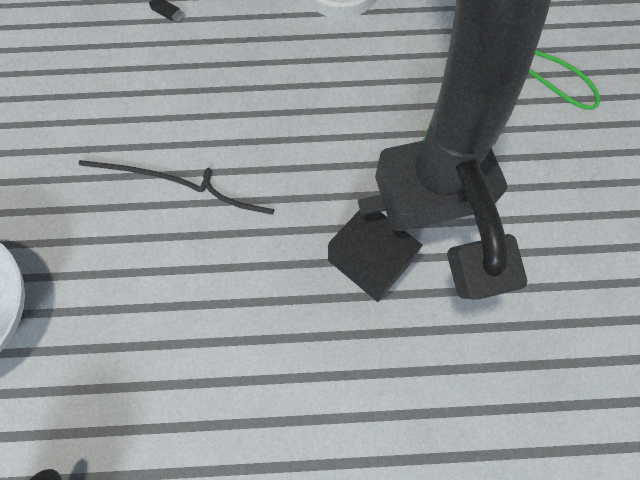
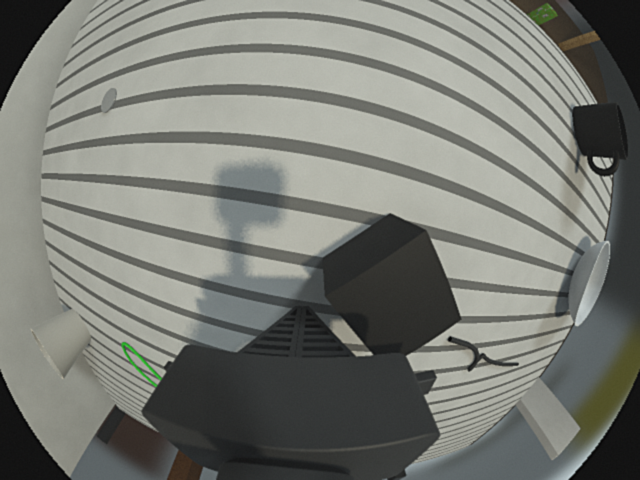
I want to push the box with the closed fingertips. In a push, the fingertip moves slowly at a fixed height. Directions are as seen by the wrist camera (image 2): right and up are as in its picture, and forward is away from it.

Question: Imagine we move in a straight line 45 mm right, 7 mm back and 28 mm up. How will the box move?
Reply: It slides, and turns clockwise by about 15° (seen from above).

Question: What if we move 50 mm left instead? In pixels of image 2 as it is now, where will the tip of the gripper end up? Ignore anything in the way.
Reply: (233, 307)

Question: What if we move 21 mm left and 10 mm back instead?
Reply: (268, 314)

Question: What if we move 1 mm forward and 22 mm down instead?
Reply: (303, 339)

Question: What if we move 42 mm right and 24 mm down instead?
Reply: (361, 340)

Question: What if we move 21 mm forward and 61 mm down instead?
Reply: (306, 368)

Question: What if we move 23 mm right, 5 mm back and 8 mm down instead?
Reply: (336, 324)

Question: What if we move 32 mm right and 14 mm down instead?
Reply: (348, 329)
